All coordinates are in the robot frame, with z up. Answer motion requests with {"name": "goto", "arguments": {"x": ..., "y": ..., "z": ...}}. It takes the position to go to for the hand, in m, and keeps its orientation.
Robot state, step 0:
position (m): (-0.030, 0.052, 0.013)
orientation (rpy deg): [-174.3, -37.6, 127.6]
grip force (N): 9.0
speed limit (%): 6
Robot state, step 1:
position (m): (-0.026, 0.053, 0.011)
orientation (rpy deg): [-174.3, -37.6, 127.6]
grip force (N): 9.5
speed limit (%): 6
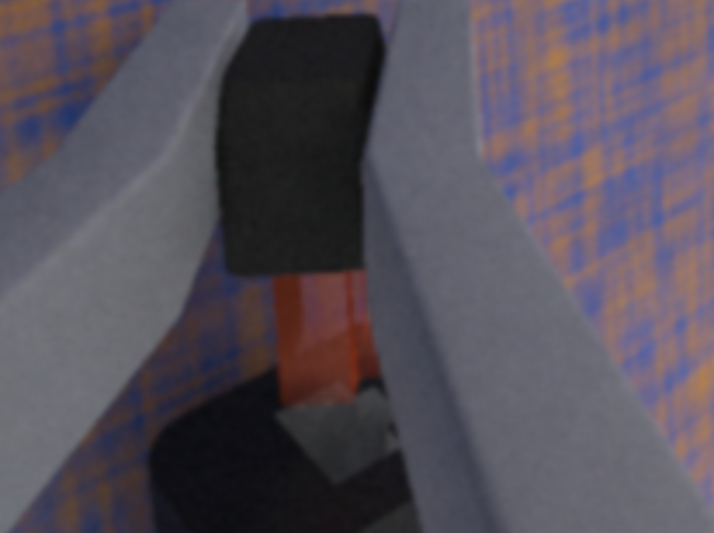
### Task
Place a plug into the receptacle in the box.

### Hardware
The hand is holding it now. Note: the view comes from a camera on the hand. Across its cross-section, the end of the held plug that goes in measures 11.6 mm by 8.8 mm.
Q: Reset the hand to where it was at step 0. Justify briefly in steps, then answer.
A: Now at (-0.026, 0.053, 0.011)
Move by (-0.004, -0.001, 0.002)
x: -0.026 - 0.004 = -0.030
y: 0.053 - 0.001 = 0.052
z: 0.011 + 0.002 = 0.013
Final answer: {"name": "goto", "arguments": {"x": -0.030, "y": 0.052, "z": 0.013}}
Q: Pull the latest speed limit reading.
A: 6%
